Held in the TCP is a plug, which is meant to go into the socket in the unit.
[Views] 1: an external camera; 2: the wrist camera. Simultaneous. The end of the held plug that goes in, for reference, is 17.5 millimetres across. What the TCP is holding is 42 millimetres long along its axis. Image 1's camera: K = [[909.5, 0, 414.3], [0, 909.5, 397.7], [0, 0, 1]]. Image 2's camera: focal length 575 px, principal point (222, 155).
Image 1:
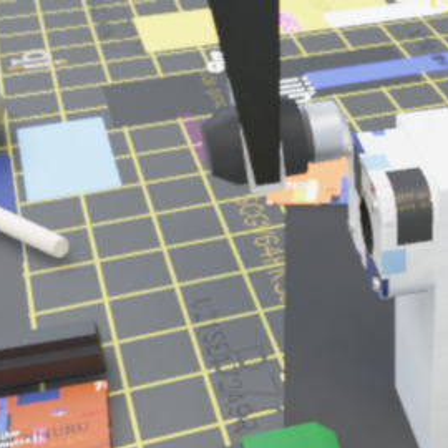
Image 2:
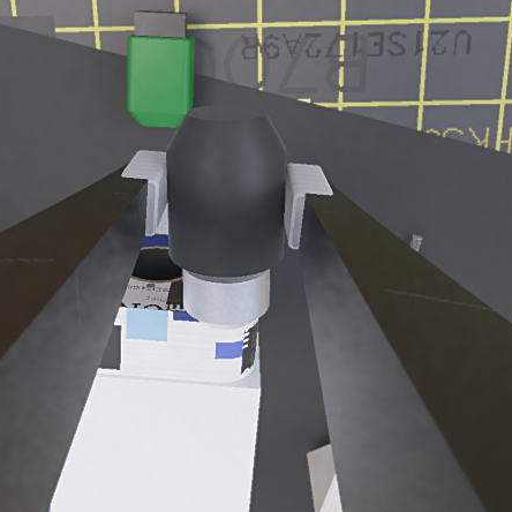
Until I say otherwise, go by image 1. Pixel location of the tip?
(343, 129)

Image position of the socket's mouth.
(366, 226)

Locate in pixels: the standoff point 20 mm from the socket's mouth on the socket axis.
(302, 235)

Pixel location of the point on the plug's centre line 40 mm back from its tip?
(212, 149)

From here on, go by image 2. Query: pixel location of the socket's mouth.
(158, 263)

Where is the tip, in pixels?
(226, 312)

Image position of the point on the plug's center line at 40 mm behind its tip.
(226, 122)

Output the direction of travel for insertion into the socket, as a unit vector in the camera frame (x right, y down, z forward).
[-0.06, 0.96, 0.27]

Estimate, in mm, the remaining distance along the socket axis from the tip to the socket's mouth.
2.3 mm

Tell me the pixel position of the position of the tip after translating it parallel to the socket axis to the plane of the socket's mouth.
(225, 322)

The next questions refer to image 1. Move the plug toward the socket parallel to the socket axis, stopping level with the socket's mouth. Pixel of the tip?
(351, 128)

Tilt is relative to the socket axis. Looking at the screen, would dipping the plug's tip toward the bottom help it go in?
Yes

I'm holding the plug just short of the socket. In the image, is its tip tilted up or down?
Up

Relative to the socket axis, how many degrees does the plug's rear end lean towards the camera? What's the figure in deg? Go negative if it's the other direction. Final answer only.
3

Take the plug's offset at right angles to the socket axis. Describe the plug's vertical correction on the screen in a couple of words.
Move it down
